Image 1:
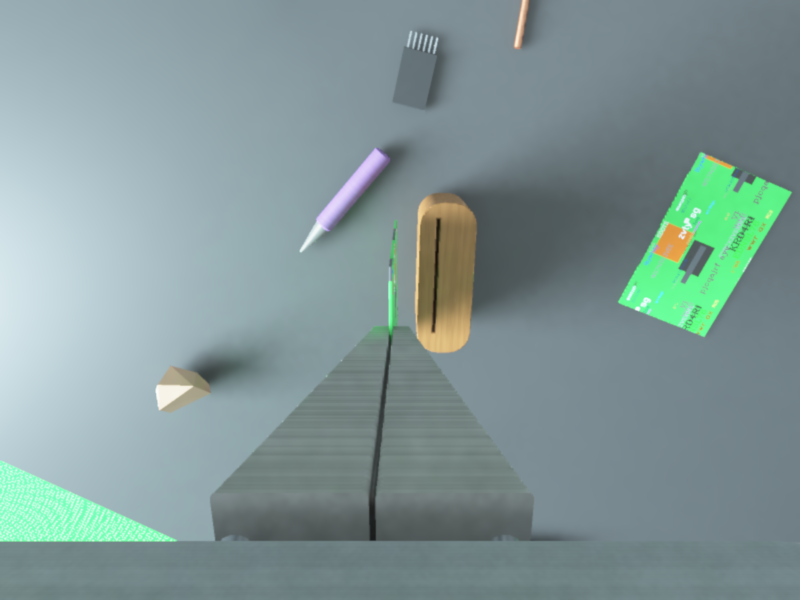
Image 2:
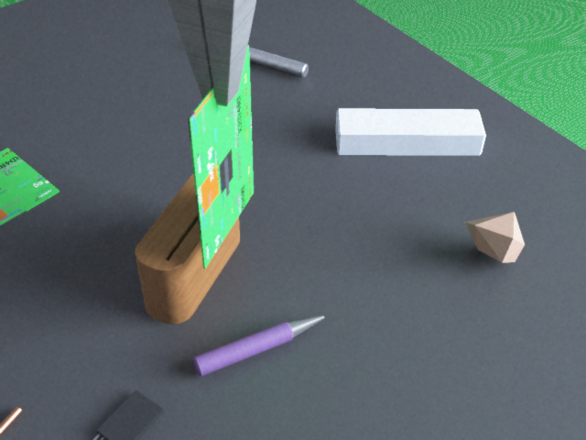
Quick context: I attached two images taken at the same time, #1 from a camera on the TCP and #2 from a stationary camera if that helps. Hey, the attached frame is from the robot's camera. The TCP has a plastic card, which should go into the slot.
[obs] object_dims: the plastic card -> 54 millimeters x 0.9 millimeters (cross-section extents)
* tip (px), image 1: x=396, y=278
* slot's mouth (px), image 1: x=436, y=277
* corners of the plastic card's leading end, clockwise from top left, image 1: x=394, y=222, x=396, y=222, x=397, y=330, x=395, y=330
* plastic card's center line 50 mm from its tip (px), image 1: x=393, y=313
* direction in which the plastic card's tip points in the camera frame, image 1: [0.00, -0.30, 0.95]
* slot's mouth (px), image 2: x=195, y=220
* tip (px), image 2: x=229, y=229
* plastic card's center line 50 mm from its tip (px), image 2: x=224, y=148
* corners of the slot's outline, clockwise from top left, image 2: x=218, y=185, x=221, y=186, x=169, y=259, x=166, y=257
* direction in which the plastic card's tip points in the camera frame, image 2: [-0.01, 0.70, 0.71]
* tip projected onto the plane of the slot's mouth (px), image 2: x=229, y=231
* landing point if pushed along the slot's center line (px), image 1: x=396, y=277
